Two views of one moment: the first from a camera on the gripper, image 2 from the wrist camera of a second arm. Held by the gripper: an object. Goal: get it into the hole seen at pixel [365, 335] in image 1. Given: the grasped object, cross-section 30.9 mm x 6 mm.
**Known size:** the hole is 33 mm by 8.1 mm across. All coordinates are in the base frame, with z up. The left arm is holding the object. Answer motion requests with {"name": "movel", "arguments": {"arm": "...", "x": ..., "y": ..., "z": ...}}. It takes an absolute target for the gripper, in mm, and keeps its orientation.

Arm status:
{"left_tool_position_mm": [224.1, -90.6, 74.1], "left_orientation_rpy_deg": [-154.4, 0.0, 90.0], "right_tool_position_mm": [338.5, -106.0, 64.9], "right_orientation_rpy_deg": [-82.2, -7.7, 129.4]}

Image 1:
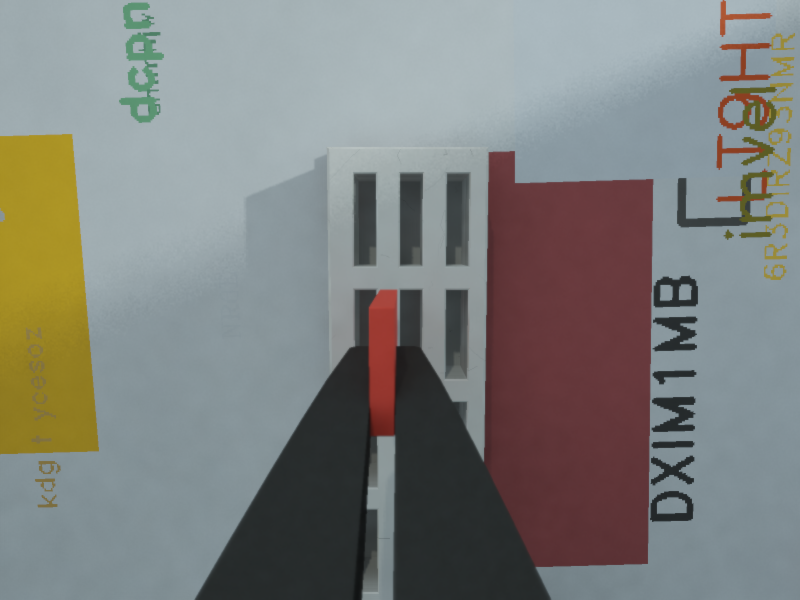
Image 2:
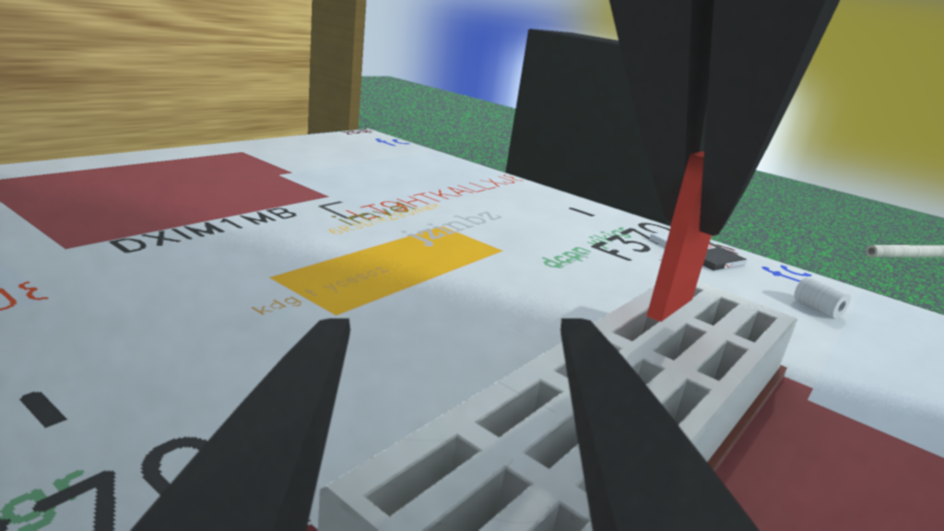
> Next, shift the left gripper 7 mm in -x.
{"name": "movel", "arguments": {"arm": "left", "x": 217.1, "y": -90.6, "z": 74.1}}
